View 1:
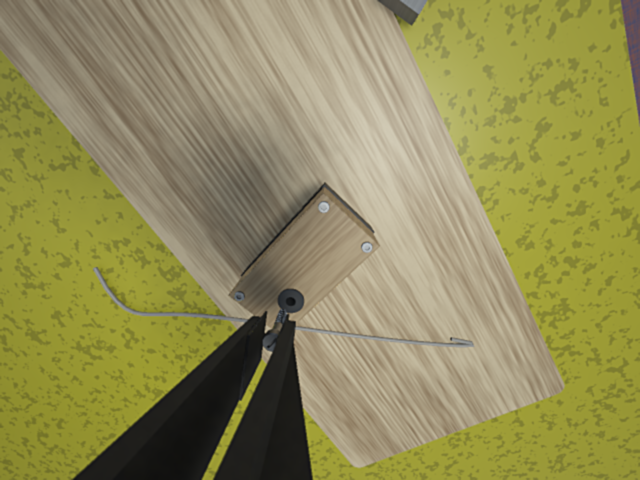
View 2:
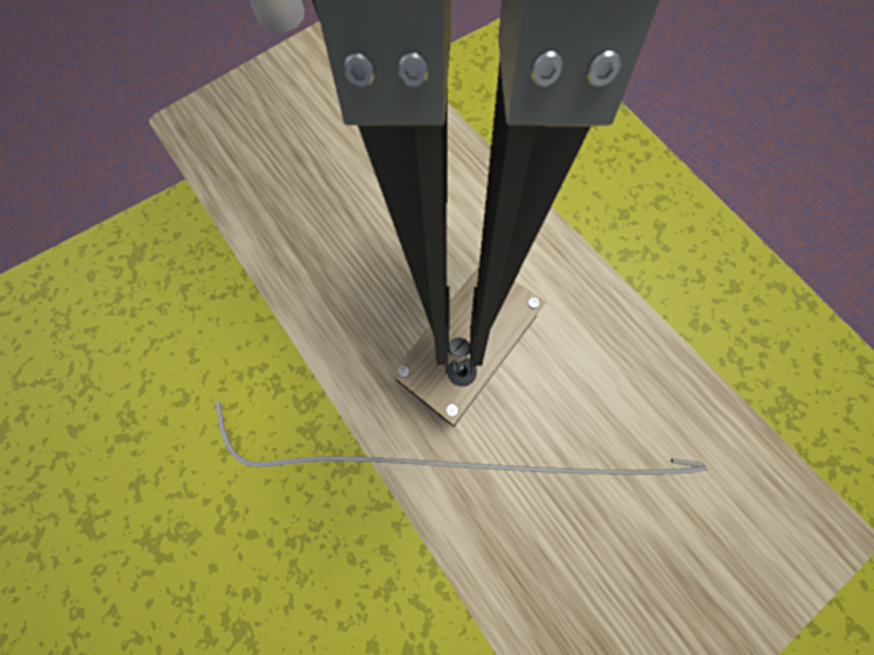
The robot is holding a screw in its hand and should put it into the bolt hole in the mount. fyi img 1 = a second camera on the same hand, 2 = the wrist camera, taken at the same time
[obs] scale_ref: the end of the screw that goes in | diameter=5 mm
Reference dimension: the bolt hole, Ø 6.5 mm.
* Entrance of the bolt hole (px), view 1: (290, 301)
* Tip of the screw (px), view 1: (283, 312)
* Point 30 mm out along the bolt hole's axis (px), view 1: (282, 333)
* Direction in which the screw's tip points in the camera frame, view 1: [0.02, -0.17, 0.98]
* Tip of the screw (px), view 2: (457, 367)
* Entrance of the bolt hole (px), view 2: (462, 371)
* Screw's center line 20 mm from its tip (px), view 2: (458, 354)
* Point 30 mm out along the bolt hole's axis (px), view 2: (464, 361)
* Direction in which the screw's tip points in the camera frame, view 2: [0.03, 0.40, 0.92]
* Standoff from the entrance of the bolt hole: 12.3 mm
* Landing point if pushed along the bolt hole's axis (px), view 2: (457, 371)
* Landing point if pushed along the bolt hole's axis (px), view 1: (286, 301)
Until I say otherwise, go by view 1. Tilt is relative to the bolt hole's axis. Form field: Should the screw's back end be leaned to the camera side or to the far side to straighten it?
The back end should be leaned 8° to the far side.
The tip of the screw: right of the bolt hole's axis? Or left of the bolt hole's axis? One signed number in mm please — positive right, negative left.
-2.6
